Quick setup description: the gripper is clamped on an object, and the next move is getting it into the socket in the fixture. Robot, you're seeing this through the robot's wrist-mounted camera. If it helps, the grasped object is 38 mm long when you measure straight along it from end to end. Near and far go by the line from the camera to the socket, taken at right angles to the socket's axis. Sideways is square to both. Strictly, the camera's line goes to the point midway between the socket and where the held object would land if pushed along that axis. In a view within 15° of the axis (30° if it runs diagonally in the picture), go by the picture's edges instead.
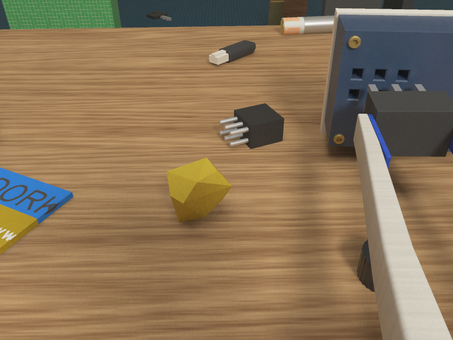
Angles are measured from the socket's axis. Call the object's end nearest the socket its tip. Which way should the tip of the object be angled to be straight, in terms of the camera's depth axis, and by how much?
Away from the camera, 4°

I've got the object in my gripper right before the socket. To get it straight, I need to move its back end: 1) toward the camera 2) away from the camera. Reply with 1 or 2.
1

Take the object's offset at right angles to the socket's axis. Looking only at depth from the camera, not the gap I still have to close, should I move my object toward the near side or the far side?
Toward the near side.

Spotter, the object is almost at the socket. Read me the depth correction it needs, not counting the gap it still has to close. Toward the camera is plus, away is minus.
+7.1 mm

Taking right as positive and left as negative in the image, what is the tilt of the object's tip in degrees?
-2°

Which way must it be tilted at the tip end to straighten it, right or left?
right

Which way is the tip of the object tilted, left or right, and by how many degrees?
Left, 2 degrees

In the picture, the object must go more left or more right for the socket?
More left
